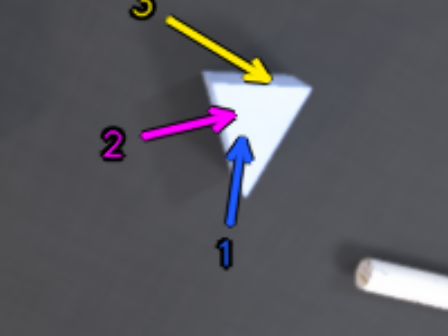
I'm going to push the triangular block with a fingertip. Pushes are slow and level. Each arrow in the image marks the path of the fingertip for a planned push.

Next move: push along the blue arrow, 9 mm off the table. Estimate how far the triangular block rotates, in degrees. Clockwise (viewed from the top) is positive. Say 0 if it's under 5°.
0
